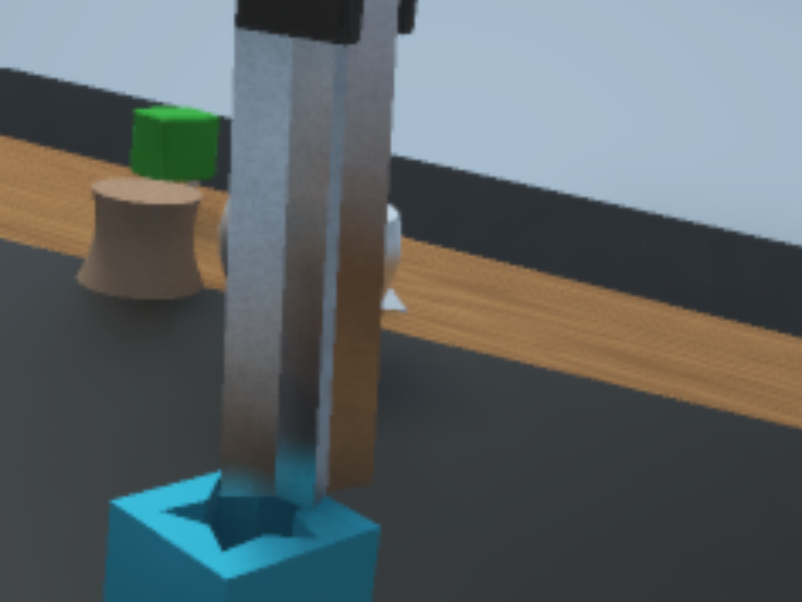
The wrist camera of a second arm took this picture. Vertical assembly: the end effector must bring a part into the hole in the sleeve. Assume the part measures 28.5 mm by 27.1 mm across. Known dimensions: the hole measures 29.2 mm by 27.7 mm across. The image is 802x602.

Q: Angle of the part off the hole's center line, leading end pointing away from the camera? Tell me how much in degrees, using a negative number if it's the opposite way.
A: -5
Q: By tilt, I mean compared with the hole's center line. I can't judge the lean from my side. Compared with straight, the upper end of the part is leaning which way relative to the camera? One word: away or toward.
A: away
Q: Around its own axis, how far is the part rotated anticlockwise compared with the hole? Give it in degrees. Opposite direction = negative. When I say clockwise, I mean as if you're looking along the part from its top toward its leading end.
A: 28
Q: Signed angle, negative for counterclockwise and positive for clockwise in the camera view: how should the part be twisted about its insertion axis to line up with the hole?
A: 28°
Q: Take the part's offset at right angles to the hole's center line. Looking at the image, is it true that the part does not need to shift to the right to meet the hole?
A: Yes
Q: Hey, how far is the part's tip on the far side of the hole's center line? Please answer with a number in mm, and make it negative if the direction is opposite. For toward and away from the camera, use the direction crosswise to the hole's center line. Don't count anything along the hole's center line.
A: 7.7
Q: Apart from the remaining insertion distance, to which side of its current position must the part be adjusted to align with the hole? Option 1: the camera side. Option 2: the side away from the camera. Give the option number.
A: 1
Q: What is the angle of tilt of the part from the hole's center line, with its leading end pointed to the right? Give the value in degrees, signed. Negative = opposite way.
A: 4
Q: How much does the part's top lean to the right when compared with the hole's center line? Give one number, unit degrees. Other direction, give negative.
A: -4
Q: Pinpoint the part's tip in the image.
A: (291, 481)
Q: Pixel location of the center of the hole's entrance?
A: (246, 513)
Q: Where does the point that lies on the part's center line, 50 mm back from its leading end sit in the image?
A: (302, 212)
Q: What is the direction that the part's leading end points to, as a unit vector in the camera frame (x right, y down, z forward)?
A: [-0.06, 0.98, 0.18]
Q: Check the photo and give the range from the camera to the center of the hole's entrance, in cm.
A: 24.1 cm
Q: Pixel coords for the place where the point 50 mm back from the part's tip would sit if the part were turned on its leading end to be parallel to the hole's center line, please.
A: (319, 218)
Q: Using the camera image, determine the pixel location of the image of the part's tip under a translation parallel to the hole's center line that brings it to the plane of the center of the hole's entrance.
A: (289, 498)
